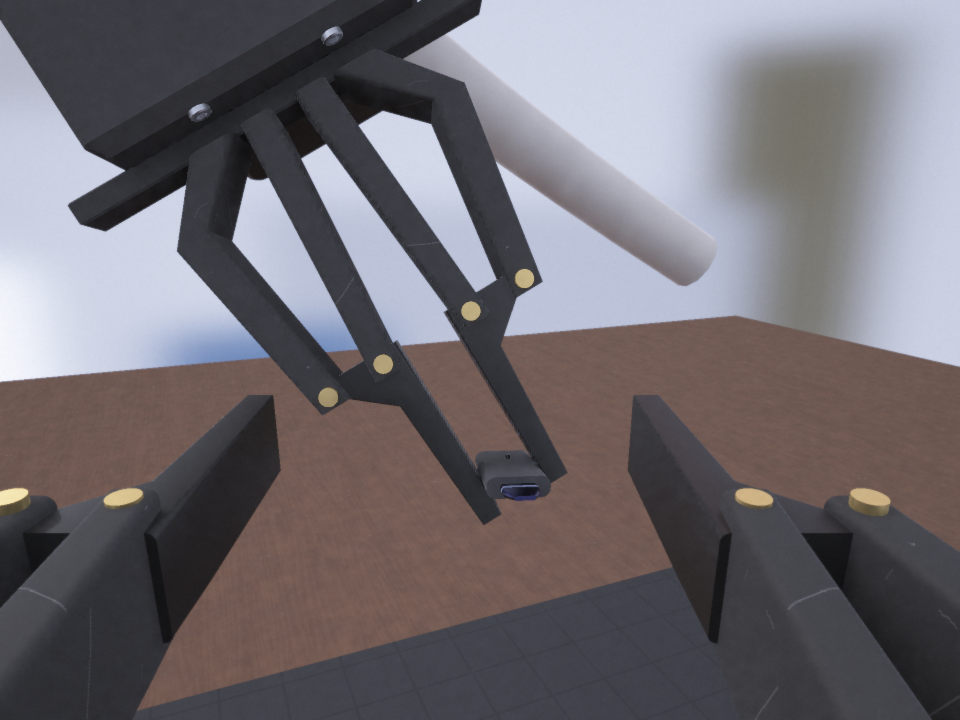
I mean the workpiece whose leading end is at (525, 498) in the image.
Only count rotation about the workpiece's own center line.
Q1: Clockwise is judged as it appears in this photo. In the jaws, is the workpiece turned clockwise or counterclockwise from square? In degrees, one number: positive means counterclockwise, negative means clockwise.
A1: -30
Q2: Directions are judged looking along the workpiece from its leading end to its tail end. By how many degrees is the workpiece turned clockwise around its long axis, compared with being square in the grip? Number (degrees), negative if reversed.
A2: +30
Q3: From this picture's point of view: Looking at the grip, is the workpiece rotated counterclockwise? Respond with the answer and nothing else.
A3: No
